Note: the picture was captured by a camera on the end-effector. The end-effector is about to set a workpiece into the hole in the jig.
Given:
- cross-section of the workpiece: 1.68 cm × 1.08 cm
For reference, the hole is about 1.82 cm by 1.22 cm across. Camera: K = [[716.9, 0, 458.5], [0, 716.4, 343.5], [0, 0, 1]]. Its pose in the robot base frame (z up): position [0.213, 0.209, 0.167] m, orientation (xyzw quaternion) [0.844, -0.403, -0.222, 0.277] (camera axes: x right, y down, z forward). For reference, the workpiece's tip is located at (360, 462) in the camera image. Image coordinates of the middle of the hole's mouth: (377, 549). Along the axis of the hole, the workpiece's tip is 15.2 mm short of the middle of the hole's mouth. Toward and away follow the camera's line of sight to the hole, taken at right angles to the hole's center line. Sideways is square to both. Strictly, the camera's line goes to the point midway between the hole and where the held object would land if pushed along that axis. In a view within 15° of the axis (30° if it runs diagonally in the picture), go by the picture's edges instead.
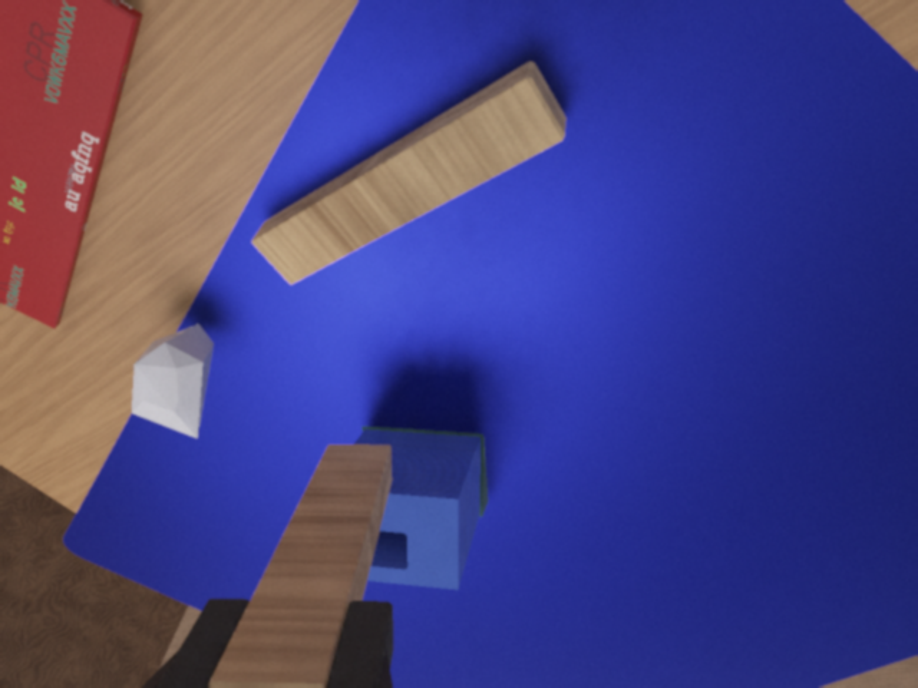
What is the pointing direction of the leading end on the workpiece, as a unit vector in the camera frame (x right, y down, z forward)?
[0.02, -0.26, 0.97]
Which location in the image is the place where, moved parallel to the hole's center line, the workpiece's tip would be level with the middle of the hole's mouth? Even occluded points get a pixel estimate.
(376, 439)
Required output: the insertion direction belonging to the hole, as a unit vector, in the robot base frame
[-0.33, -0.27, -0.91]
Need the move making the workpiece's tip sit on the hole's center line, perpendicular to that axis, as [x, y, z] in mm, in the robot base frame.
[-24.8, -19.8, 14.9]
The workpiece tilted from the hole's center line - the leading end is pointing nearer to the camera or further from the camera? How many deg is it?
5° further
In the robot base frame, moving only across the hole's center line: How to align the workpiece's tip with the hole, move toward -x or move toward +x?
-x
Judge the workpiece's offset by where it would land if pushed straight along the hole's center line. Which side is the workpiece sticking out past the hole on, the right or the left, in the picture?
left
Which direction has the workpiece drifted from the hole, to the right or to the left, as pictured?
It has drifted to the left.
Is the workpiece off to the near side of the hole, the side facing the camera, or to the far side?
near
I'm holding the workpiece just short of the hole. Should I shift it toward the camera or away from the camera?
I should shift it away from the camera.
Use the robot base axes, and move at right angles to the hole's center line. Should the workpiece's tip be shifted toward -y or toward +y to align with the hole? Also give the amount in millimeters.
19.8 mm -y
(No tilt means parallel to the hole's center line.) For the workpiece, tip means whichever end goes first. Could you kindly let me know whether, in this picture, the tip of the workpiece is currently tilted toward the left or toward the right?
The tip is tilted toward the left.
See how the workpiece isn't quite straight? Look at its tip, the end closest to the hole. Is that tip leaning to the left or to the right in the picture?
Left
